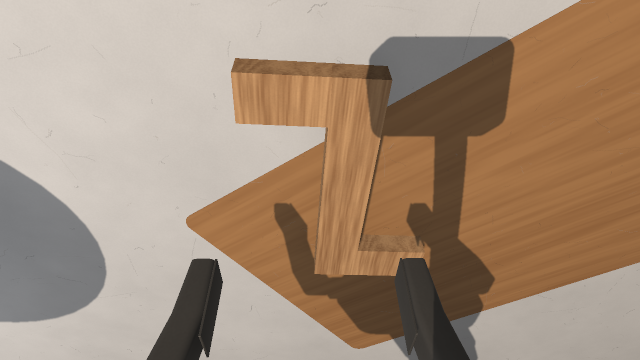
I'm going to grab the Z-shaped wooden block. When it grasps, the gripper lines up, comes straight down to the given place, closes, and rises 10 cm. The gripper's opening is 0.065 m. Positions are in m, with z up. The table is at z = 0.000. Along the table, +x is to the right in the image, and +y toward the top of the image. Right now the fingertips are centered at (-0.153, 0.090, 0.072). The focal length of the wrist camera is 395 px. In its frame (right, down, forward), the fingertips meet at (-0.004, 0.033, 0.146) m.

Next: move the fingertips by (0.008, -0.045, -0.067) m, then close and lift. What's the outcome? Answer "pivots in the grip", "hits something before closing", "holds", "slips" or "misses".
holds

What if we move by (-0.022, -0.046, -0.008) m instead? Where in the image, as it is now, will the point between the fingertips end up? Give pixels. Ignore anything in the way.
(263, 316)

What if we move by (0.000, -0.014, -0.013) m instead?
(309, 263)

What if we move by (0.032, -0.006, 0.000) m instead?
(395, 277)

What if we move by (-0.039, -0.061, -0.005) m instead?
(230, 338)

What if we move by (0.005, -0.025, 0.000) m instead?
(321, 306)

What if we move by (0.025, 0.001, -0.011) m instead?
(373, 245)

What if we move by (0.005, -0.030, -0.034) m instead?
(321, 248)
